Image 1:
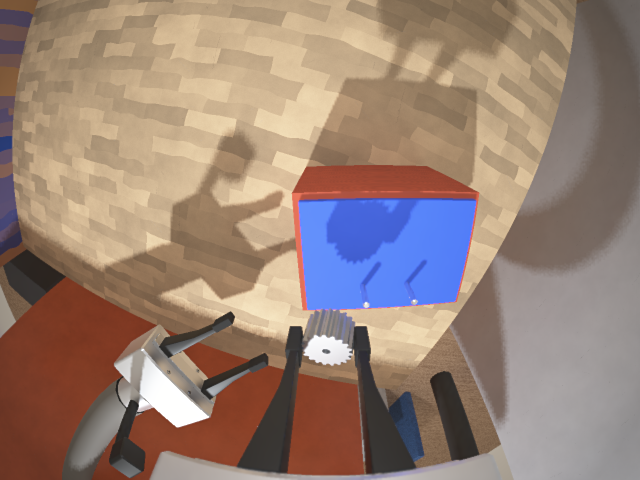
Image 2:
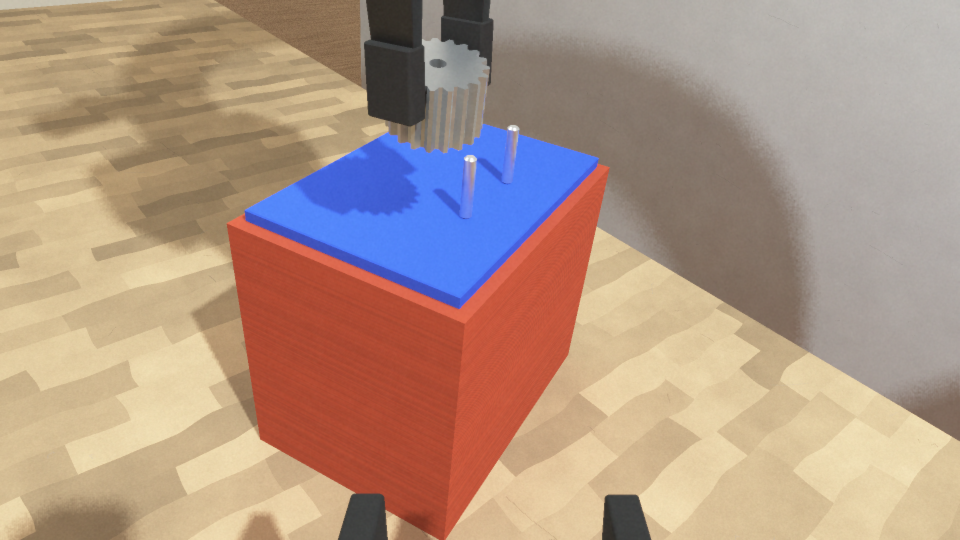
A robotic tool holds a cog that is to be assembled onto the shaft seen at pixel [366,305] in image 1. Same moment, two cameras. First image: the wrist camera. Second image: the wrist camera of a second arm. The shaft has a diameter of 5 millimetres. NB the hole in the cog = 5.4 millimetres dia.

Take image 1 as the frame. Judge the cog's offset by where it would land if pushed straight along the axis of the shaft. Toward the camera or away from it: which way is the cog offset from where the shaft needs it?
Toward
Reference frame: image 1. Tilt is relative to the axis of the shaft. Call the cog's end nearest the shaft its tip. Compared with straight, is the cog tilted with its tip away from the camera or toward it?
It's tilted with its tip toward the camera.
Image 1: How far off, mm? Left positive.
25 mm
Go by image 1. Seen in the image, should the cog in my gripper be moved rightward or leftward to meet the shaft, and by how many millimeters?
Rightward, 25 mm
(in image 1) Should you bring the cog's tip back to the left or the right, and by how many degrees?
The left, 9.9°
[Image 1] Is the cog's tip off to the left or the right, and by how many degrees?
The right, 9.9°
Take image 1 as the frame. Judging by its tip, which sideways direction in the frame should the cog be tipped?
Left
